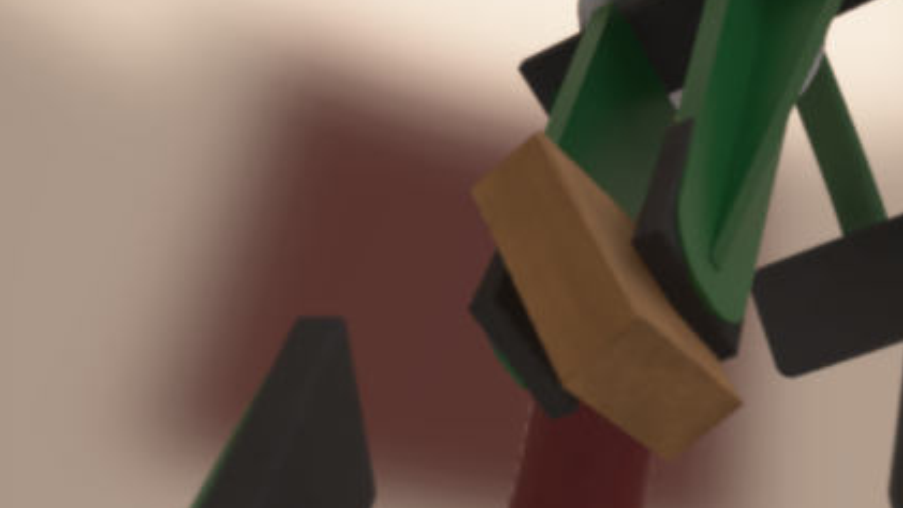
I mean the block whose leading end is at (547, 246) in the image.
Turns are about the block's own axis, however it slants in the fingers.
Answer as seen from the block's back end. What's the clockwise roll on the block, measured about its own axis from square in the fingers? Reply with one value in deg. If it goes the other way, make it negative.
22
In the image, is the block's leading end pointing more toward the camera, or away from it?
toward
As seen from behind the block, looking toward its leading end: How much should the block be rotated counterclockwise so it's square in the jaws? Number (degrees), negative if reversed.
22
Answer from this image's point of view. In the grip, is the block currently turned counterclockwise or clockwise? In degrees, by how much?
22° counterclockwise
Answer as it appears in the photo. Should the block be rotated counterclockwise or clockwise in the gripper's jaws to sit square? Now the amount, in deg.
22° clockwise
